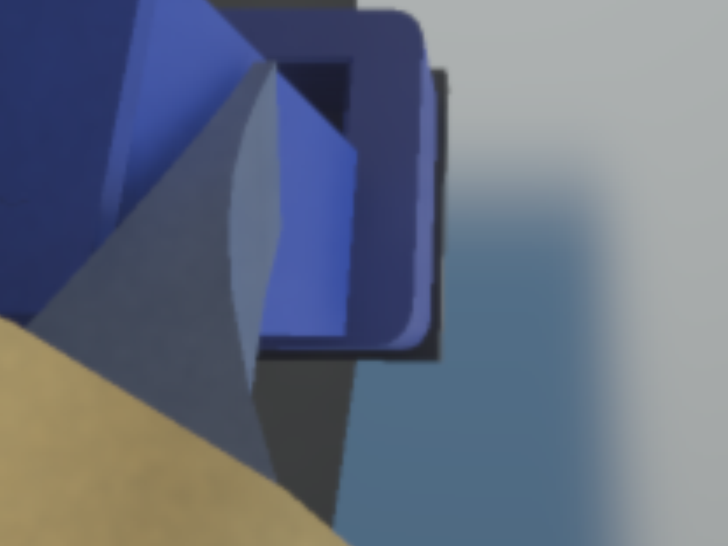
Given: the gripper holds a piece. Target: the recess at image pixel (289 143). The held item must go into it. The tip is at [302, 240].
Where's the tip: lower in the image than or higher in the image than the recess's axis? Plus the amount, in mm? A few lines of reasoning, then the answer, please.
Tip at [302, 240], recess at [289, 143]
Gap along the axis ≈ 8.4 mm
Pushed straight in, it lands at [311, 246]
Its miss has a component of 103.6 px toward the bottom of the picture
Scale that way ≈ 6.75 px/mm
Offset = 103.6 / 6.75 = 15.3 mm
Answer: Lower, 15.3 mm
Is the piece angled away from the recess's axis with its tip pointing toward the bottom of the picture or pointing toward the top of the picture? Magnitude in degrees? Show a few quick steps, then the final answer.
Tip at [302, 240]
50 mm back along its center line: [199, 197]
If it were straight, that would be at [224, 190]
The difference has a component of 7.6 px toward the bottom of the picture
At about 10.39 px/mm, that's 7.6 / 10.39 = 0.7 mm
Its rear end leans asin(0.7 / 50) = 1° that way, so its tip points toward the top of the picture
Answer: Up, 1 deg
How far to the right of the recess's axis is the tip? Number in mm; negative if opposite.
5.1
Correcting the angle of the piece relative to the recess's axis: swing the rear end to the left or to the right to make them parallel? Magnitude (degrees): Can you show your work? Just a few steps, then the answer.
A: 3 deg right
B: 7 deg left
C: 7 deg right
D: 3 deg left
Tip at [302, 240]
50 mm back along its center line: [199, 197]
If it were straight, that would be at [224, 190]
The difference has a component of 23.7 px to the left
At about 9.48 px/mm, that's 23.7 / 9.48 = 2.5 mm
Its rear end leans asin(2.5 / 50) = 3° that way, so its tip points to the right
Answer: A
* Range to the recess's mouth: 17.4 cm
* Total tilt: 3 deg
